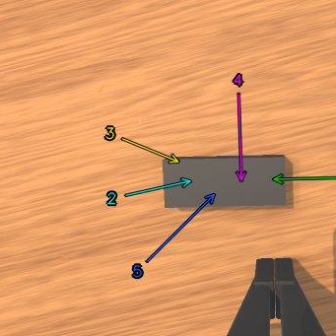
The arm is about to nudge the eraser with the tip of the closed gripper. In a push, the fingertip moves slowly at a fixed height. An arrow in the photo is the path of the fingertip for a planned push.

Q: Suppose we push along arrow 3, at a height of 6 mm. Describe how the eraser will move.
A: It slides along with almost no turn.
